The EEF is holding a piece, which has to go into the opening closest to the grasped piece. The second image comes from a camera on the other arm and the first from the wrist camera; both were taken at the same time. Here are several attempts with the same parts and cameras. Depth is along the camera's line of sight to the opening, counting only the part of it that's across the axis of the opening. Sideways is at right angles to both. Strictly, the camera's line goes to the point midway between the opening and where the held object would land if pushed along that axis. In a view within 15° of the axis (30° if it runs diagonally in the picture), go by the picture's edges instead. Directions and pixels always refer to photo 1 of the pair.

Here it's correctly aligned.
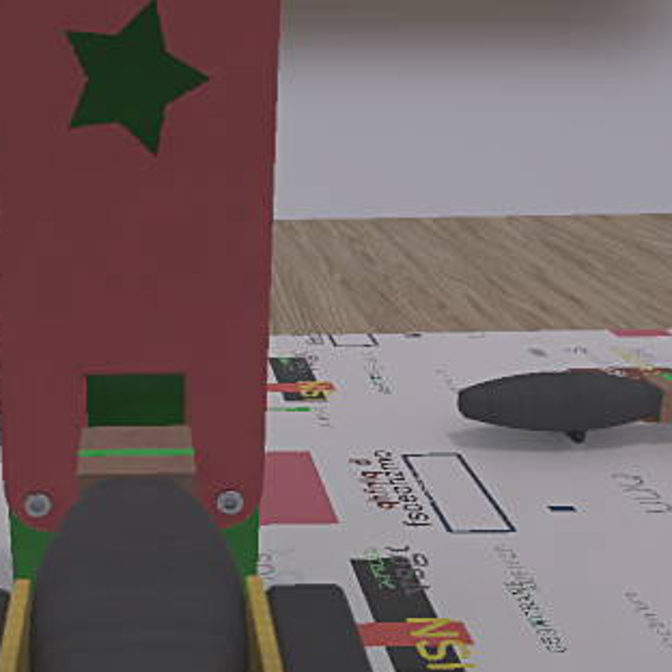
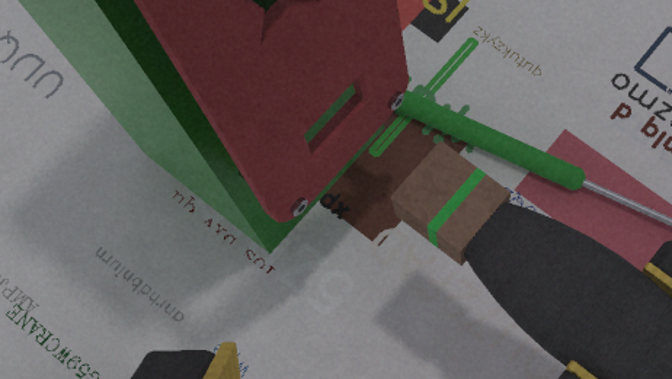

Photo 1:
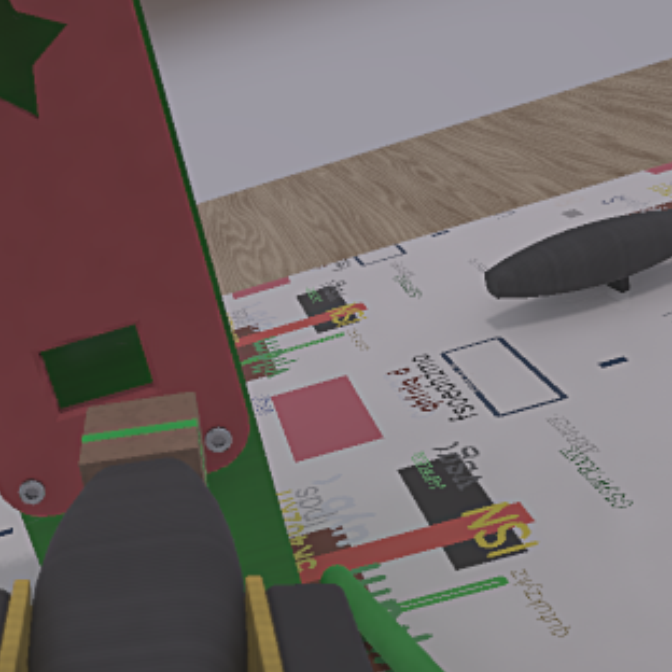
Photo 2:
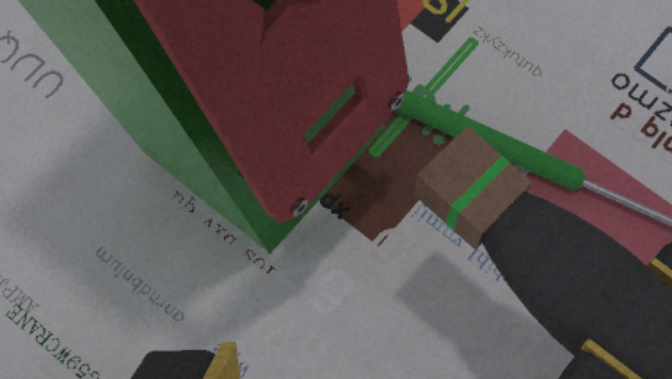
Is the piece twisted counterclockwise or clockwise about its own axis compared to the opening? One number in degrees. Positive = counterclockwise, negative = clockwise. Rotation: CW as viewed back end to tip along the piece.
-7

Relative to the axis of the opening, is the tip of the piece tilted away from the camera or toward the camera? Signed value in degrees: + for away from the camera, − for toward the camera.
-5

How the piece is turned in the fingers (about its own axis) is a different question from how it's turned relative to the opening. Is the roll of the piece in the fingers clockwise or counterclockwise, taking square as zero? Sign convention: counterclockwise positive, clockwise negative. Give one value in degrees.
9
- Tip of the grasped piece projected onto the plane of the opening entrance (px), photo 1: (144, 381)
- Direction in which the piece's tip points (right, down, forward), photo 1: [0.03, -0.47, 0.88]

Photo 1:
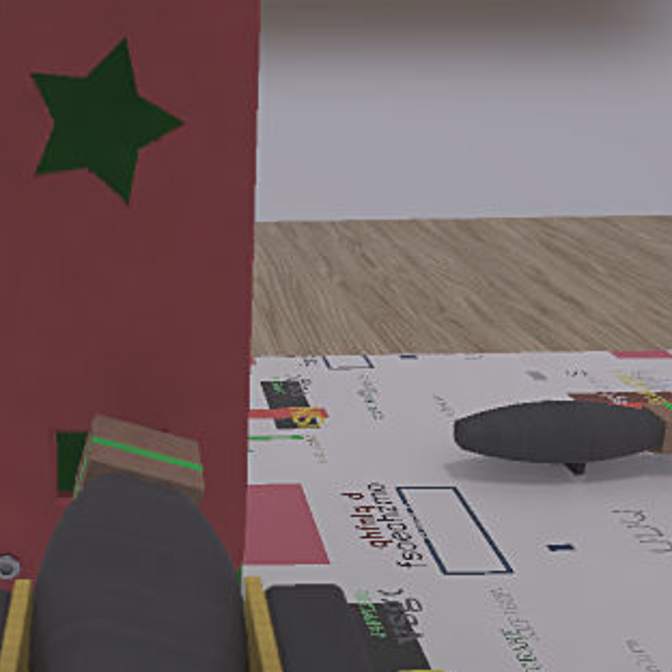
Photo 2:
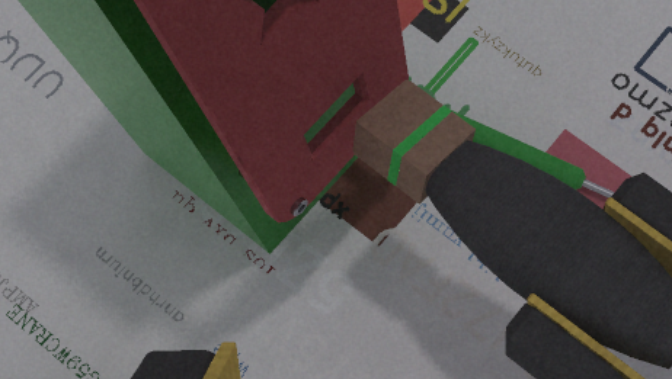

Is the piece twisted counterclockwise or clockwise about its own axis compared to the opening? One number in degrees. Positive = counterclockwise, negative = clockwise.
-17

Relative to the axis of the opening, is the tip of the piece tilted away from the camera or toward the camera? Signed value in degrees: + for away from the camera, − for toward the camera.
0

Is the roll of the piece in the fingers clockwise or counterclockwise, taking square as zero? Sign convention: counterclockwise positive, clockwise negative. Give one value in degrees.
-17
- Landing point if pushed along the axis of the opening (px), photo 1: (136, 436)
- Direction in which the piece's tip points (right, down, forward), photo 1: [0.00, -0.39, 0.92]

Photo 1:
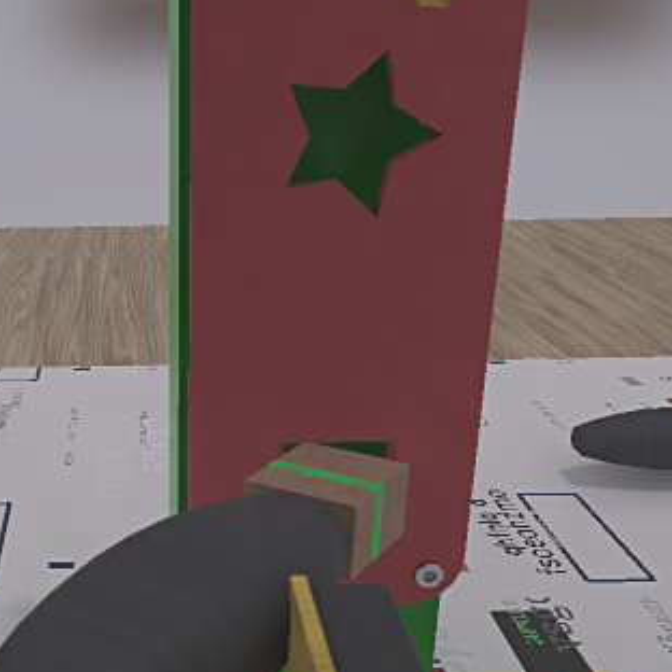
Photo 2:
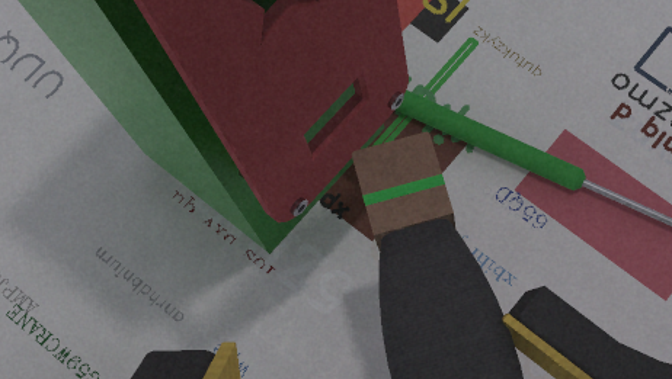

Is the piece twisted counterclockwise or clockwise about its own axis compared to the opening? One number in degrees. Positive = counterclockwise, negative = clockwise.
0

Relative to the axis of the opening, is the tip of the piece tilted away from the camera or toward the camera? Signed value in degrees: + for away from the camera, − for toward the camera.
18
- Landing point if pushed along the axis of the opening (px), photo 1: (336, 443)
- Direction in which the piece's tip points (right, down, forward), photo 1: [0.57, -0.30, 0.76]
